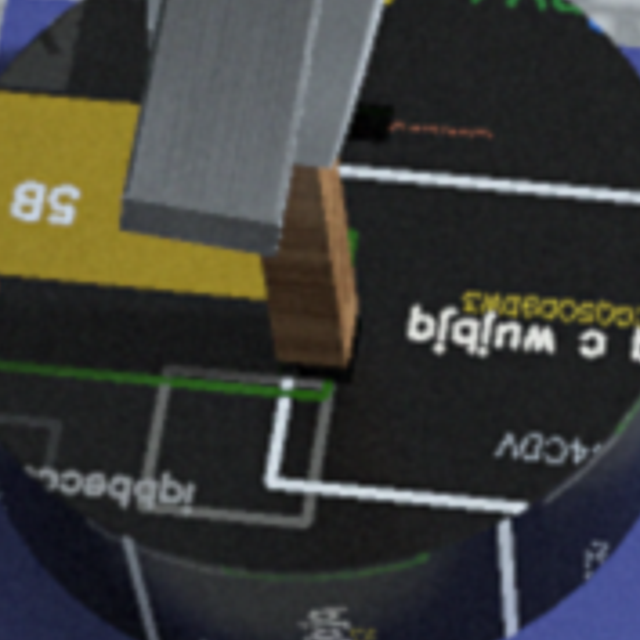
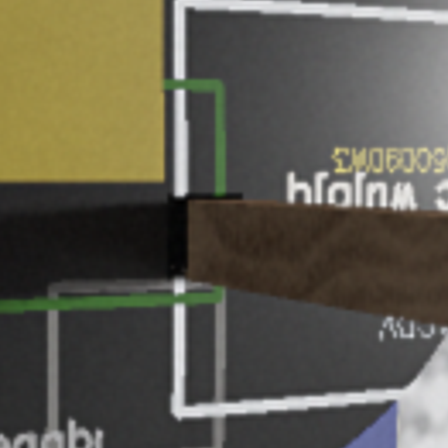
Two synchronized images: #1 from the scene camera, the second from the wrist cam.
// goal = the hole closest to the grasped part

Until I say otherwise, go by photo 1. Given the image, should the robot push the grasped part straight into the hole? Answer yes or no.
Yes. It's lined up and straight, so push it straight in.
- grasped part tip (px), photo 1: (317, 334)
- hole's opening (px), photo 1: (318, 347)
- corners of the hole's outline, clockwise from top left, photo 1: (288, 313), (359, 320), (349, 382), (277, 375)
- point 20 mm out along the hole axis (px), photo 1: (305, 256)
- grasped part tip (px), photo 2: (220, 239)
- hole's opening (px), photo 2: (205, 236)
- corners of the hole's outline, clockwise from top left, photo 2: (169, 196), (240, 196), (239, 276), (169, 278)
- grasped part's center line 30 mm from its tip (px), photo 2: (393, 259)
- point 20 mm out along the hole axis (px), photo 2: (308, 247)
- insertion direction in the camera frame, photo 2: [-0.28, -0.02, 0.96]
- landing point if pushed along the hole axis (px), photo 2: (206, 238)
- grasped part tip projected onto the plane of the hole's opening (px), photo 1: (319, 348)
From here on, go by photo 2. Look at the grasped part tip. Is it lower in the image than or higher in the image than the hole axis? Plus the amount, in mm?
lower, 0.1 mm
